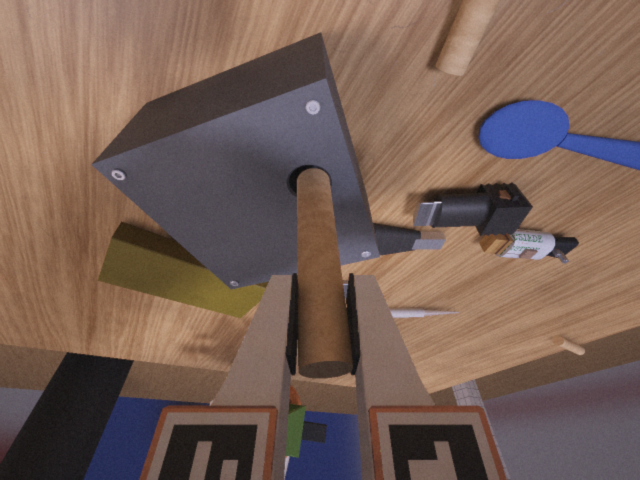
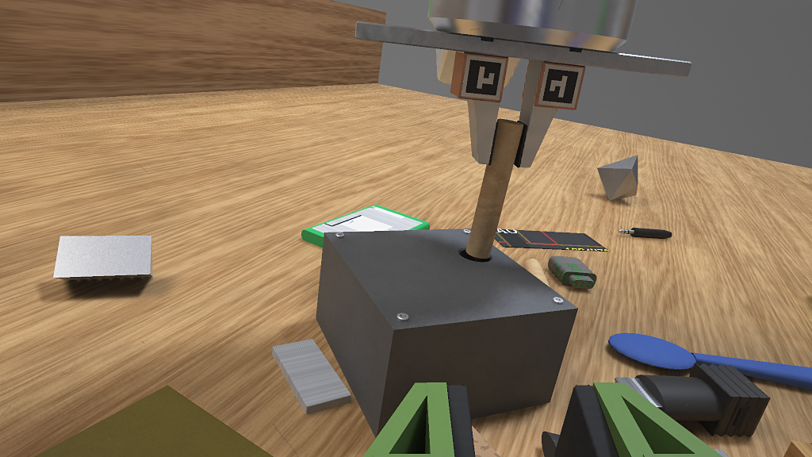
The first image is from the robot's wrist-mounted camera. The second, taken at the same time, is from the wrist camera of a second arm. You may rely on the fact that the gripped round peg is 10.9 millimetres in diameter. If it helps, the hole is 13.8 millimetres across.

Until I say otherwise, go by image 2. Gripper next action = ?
Shift the gripped round peg 1.3 mm towards the camera. Then push it straight in.
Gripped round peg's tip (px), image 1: [313, 181]
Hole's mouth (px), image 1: [309, 183]
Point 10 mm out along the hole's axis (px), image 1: [309, 203]
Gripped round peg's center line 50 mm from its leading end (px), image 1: [323, 325]
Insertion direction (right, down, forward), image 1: [-0.03, -0.74, 0.67]
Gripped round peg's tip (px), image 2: [477, 253]
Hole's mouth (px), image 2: [475, 254]
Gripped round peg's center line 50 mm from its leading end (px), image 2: [505, 143]
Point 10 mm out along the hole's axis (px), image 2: [479, 233]
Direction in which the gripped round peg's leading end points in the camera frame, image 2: [-0.18, 0.92, 0.35]
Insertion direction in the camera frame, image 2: [-0.14, 0.93, 0.35]
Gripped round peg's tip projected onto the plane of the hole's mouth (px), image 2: [477, 254]
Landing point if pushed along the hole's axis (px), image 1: [313, 181]
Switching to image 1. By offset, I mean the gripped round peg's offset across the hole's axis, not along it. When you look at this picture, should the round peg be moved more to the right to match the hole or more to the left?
left
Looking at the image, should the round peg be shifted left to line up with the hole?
Yes
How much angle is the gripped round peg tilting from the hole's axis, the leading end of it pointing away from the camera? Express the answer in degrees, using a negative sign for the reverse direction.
0.0
